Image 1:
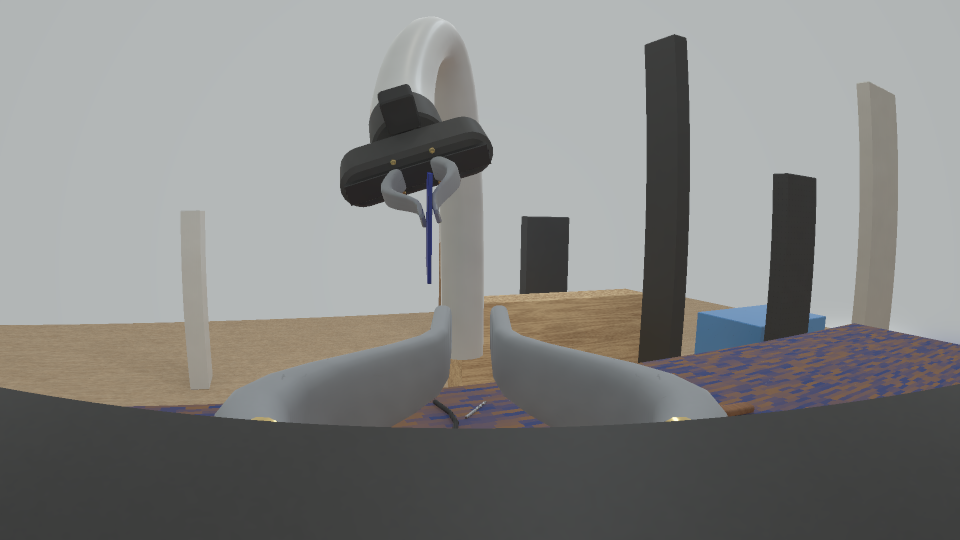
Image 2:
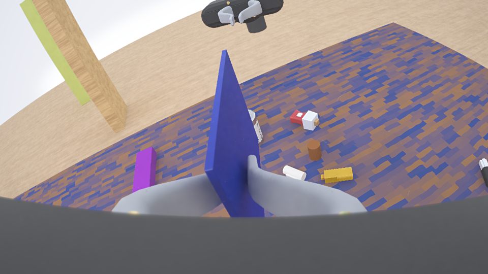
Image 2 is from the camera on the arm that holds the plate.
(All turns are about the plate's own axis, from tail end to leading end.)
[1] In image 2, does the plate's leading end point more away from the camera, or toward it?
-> Away

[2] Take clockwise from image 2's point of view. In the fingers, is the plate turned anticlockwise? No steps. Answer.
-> Yes
